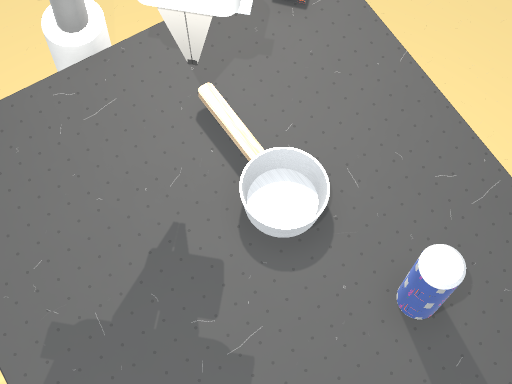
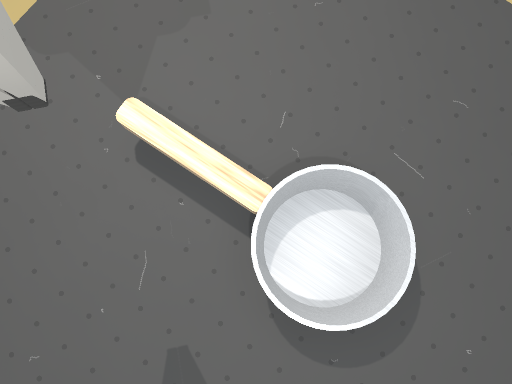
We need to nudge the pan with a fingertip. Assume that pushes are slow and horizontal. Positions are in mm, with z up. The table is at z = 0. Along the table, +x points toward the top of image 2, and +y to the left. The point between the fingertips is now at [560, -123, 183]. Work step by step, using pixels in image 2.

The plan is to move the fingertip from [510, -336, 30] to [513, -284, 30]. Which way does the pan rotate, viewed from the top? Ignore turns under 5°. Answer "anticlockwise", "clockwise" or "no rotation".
Center of mass: [313, 237]
Path: [427, 244] to [356, 240]
The line of the push goes through the center of mass.
That leaves almost no lever to turn it.
Answer: no rotation
